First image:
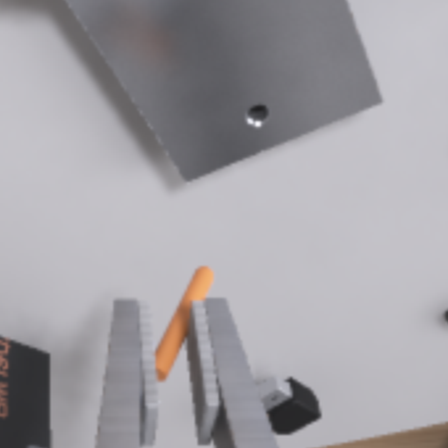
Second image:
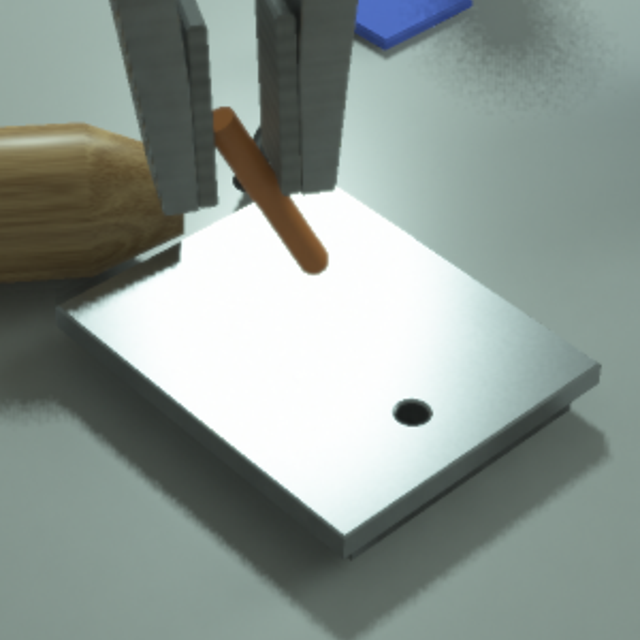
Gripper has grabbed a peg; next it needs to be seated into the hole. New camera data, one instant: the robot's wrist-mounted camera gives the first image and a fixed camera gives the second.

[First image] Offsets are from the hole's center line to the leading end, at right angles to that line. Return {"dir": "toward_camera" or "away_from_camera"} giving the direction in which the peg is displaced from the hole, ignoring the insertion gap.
{"dir": "away_from_camera"}
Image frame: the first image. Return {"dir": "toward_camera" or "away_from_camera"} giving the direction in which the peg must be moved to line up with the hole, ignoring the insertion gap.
{"dir": "toward_camera"}
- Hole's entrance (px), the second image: (412, 412)
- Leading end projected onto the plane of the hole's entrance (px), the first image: (184, 149)
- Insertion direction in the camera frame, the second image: [-0.07, 0.78, 0.62]
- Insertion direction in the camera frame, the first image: [-0.01, -0.76, 0.65]
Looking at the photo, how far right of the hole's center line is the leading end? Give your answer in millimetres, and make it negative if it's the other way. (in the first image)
-18.8
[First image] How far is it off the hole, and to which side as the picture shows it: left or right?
18.8 mm to the left
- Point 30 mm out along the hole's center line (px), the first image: (287, 205)
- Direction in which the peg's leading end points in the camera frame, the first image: [0.45, -0.69, 0.57]
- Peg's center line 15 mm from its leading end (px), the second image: (267, 191)
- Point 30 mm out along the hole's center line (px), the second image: (422, 248)
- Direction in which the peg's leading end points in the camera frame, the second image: [0.37, 0.64, 0.68]
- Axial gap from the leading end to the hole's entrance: 37.5 mm
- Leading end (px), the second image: (320, 269)
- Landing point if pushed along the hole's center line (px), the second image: (315, 481)
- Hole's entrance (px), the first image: (258, 114)
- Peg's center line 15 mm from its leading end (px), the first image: (181, 323)
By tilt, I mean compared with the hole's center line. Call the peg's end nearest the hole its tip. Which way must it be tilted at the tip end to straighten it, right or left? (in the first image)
left
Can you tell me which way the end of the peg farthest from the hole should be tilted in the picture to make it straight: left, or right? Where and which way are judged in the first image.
Right
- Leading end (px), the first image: (207, 269)
